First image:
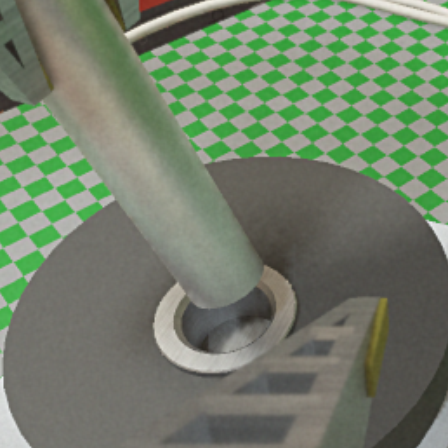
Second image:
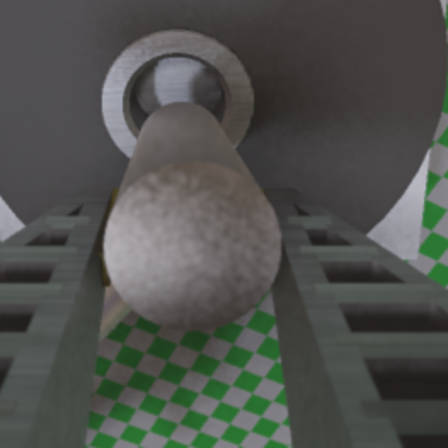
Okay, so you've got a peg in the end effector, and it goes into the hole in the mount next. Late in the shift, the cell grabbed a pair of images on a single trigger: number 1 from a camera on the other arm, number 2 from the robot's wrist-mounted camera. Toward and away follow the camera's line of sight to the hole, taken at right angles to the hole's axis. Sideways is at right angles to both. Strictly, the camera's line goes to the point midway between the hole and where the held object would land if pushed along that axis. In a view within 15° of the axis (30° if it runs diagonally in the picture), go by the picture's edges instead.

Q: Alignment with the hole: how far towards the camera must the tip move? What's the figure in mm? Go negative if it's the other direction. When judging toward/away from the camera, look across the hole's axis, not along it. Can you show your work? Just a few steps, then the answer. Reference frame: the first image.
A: The first image: tip at [226, 280], hole at [225, 312]
The second image: tip at [181, 144], hole at [177, 106]
Let g be the gap along the axis, d the offset away from the first image's camera, and s the offset to the right in the first image
s ≈ 3.4 mm
In the first image it looks 7.1 mm out along the axis: 0.66 g + 0.76 d - 0.01 s = 7.1
In the second image it looks 8.3 mm out along the axis: 0.35 g - 0.73 d + 0.58 s = 8.3
Solving: g = 13.4 mm, d = -2.2 mm
=> -2.2
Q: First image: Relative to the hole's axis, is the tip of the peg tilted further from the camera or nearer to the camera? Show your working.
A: If it were straight, the peg would be seen about 43° from end-on
It's seen about 56° from end-on
Its rear end leans 56 - 43 = 13° further from the camera, so its tip points nearer to the camera
=> Nearer
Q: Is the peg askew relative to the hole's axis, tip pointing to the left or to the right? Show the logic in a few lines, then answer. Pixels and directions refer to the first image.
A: Tip at [226, 280]
50 mm back along its center line: [103, 95]
If it were straight, that would be at [155, 107]
The difference has a component of 44.4 px to the left
At about 5.6 px/mm, that's 44.4 / 5.6 = 7.9 mm
Its rear end leans asin(7.9 / 50) = 9° that way, so its tip points to the right
=> Right
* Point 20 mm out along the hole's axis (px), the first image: [202, 261]
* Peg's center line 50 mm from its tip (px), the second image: [186, 189]
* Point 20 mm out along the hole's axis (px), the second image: [175, 140]
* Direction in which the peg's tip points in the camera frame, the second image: [-0.02, -0.23, 0.97]
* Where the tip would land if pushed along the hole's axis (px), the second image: [182, 122]
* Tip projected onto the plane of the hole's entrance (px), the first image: [240, 313]
